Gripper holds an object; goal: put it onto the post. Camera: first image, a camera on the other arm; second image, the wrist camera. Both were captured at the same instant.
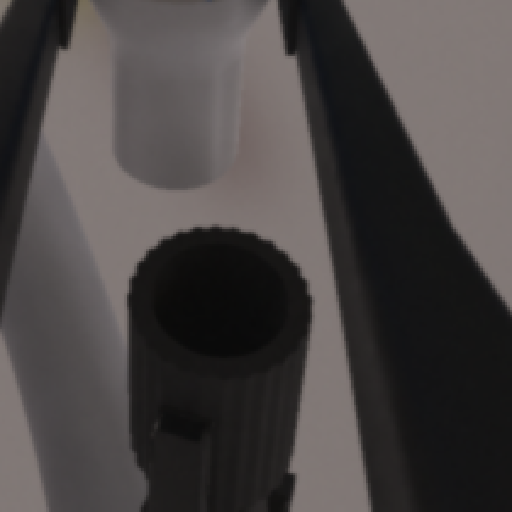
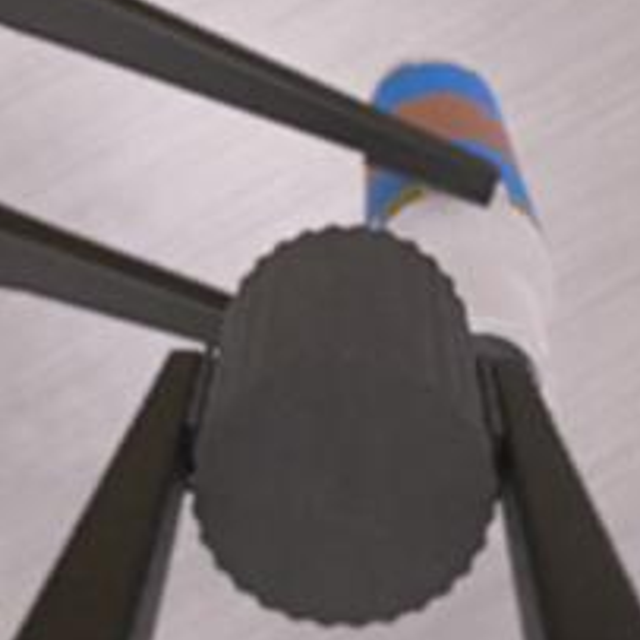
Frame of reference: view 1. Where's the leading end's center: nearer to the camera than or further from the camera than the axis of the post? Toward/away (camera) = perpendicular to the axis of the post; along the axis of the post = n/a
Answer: nearer
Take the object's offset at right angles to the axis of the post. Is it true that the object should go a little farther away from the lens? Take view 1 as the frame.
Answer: Yes
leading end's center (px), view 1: (219,297)
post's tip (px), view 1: (174,144)
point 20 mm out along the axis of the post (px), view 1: (172,248)
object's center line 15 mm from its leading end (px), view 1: (215,372)
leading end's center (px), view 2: (346,339)
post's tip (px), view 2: (475,393)
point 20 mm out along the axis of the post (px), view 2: (491,493)
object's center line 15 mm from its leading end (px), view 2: (344,413)
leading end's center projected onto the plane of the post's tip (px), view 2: (347,297)
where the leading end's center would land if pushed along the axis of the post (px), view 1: (223,240)
